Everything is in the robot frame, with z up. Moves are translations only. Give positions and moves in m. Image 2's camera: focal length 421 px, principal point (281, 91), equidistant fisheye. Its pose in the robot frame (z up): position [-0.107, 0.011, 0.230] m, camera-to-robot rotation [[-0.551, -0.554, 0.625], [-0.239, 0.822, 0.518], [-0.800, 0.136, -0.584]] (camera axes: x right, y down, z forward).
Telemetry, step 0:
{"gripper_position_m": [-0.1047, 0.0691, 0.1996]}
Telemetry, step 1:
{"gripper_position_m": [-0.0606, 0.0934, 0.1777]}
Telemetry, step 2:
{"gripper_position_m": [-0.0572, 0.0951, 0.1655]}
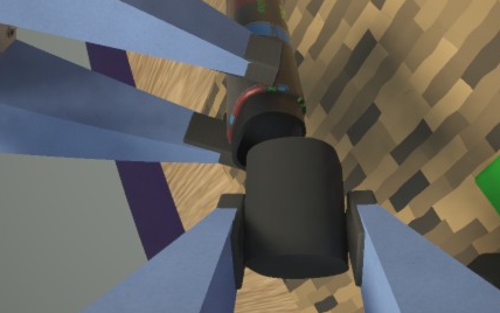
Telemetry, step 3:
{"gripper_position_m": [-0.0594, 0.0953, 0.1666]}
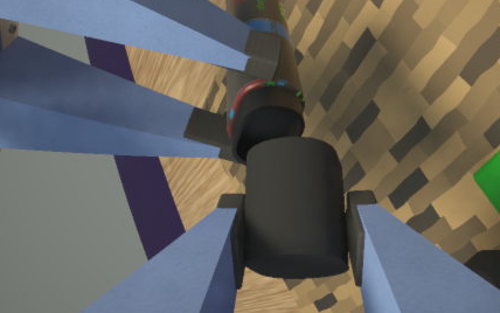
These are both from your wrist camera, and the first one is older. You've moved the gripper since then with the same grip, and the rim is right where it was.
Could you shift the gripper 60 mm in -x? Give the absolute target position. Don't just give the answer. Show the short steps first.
Now at [-0.0594, 0.0953, 0.1666]
Move by [-0.0600, 0.0000, 0.0000]
x: -0.0594 - 0.0600 = -0.1194
y: 0.0953 + 0.0000 = 0.0953
z: 0.1666 + 0.0000 = 0.1666
=> [-0.1194, 0.0953, 0.1666]
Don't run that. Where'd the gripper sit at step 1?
[-0.0606, 0.0934, 0.1777]
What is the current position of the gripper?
[-0.0594, 0.0953, 0.1666]
